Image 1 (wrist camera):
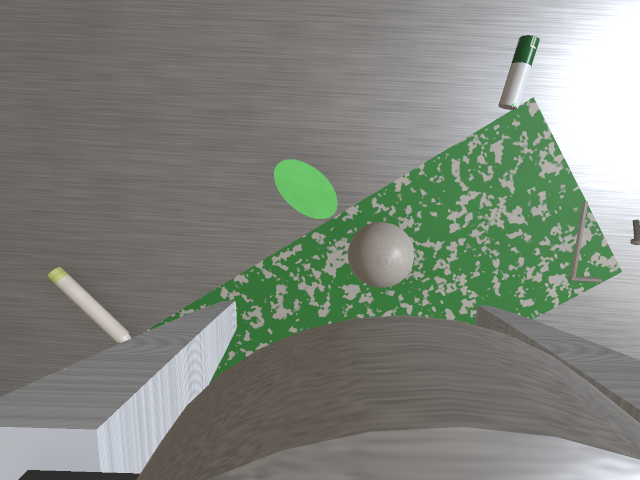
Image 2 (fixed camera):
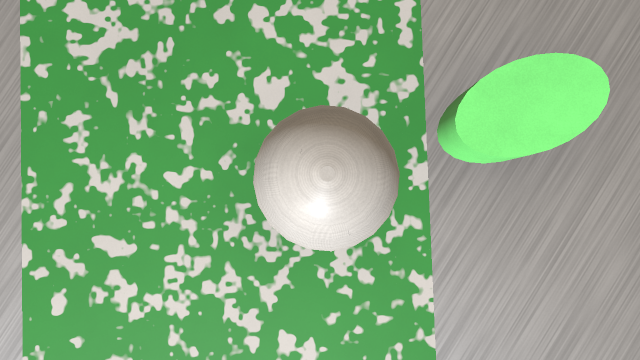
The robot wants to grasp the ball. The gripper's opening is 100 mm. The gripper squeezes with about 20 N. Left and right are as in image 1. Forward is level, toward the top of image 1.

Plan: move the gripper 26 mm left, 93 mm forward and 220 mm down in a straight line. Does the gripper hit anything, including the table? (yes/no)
no
